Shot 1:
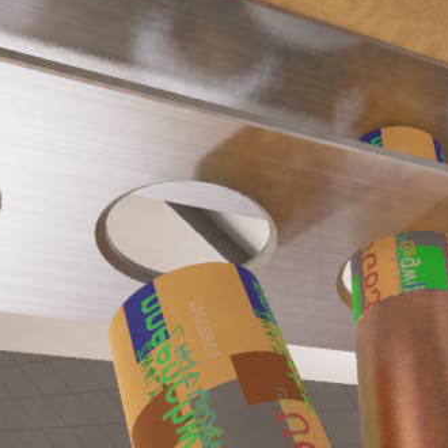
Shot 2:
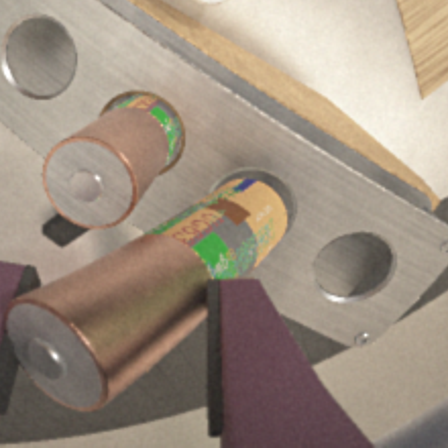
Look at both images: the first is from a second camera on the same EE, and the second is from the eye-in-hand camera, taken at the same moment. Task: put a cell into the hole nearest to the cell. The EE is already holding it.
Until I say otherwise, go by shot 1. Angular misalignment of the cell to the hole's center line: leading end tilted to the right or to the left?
left
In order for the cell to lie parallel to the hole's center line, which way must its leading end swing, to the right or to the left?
right
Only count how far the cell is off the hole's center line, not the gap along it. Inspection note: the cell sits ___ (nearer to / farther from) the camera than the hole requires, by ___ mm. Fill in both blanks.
Farther from, 2.9 mm
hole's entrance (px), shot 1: [189, 240]
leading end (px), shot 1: [188, 313]
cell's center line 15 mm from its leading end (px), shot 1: [217, 400]
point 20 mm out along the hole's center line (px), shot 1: [169, 359]
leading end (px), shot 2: [249, 215]
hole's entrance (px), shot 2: [250, 209]
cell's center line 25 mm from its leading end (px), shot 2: [202, 253]
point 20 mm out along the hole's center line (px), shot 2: [247, 241]
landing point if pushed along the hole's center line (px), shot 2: [250, 199]
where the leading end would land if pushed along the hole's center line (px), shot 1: [197, 252]
